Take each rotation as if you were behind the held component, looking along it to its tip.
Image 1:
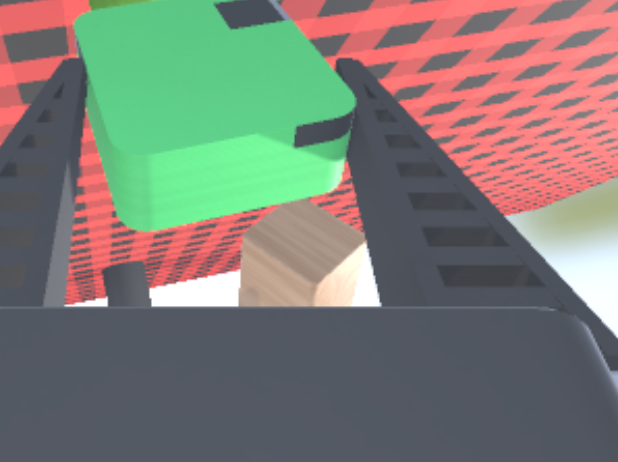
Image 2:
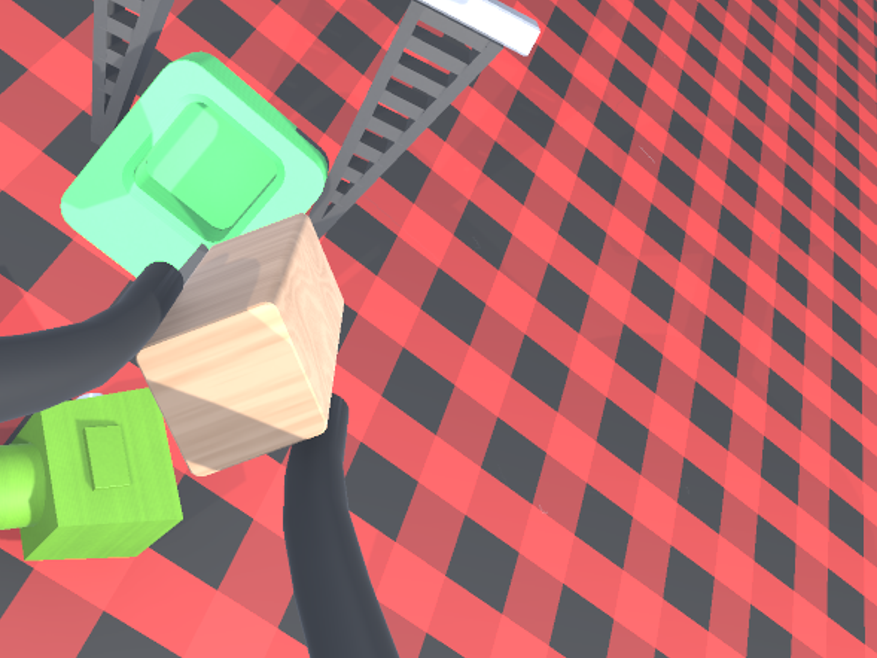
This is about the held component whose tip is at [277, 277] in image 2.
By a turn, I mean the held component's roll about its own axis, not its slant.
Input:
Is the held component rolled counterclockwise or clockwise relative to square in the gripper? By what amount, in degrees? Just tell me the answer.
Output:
clockwise, 28°
